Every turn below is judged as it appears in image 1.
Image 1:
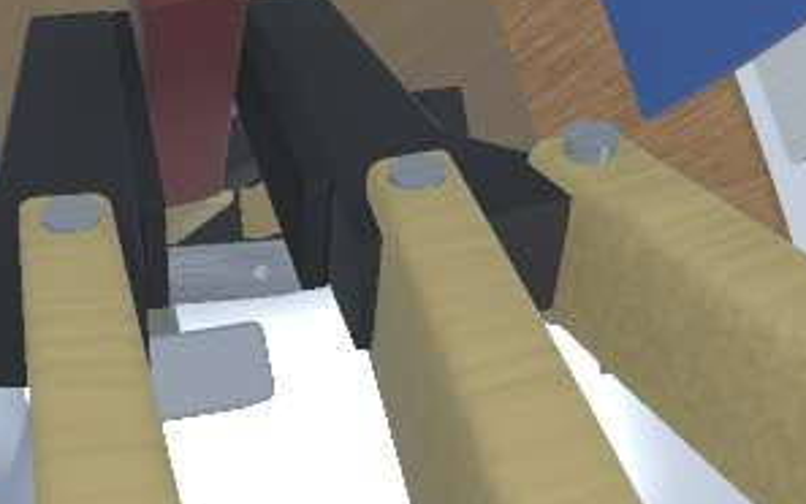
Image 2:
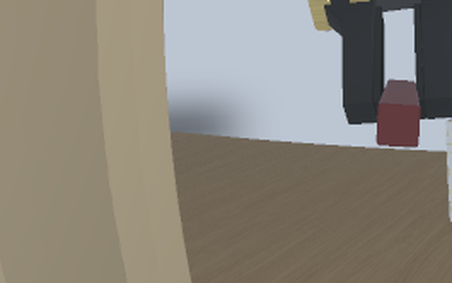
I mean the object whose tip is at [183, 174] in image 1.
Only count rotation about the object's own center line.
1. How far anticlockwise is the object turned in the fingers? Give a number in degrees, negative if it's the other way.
8
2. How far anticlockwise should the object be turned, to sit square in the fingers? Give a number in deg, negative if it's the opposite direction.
-8
